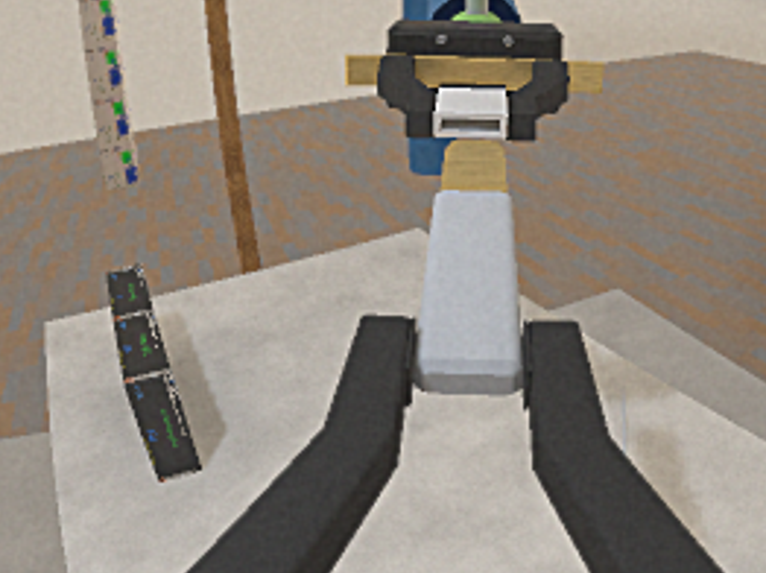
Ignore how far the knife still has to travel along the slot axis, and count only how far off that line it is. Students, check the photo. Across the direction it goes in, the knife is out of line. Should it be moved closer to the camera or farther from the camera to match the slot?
Farther
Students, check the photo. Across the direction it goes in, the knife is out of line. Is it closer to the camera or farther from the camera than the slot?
Closer
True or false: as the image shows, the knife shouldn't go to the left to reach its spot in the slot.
False
